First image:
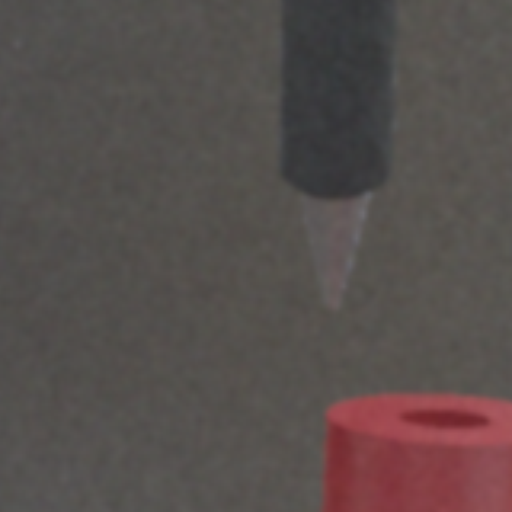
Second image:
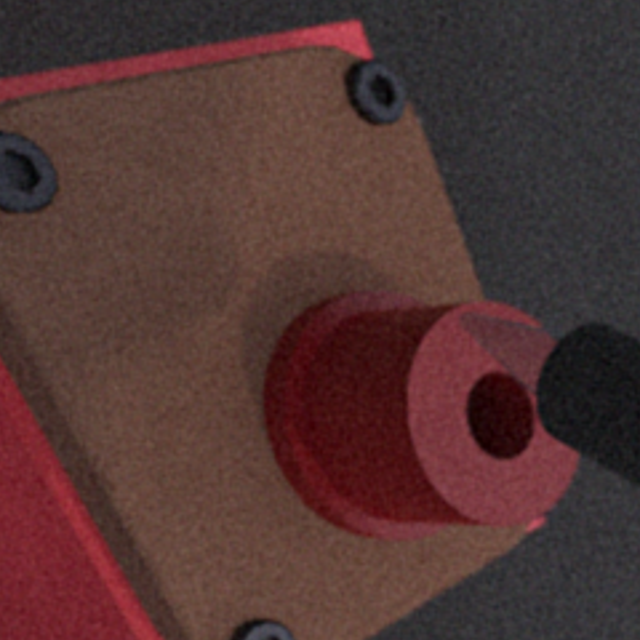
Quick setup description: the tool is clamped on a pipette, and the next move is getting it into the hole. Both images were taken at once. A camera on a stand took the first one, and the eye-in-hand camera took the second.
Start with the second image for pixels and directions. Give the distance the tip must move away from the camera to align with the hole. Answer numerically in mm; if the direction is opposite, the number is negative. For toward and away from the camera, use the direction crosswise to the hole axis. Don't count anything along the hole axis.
10.8

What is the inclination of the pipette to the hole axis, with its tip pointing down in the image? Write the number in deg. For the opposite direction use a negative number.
-22

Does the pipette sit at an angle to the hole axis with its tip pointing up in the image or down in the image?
up
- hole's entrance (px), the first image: (444, 418)
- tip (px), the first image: (332, 306)
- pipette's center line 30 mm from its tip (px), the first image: (339, 41)
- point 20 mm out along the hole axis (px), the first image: (456, 216)
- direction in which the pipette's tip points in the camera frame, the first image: [0.03, 0.82, 0.57]
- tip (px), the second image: (465, 319)
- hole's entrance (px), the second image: (501, 416)
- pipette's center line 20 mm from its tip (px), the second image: (617, 401)
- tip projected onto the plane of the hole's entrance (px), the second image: (399, 324)
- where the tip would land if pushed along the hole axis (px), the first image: (327, 395)
